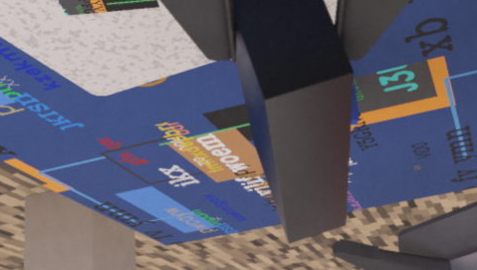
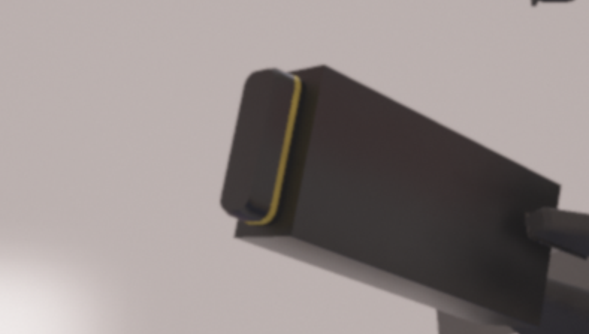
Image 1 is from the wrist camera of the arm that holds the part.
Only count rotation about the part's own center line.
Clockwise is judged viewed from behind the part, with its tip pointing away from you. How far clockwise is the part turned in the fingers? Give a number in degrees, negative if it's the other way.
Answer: -18

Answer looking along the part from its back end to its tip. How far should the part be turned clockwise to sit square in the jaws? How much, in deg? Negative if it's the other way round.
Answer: +18
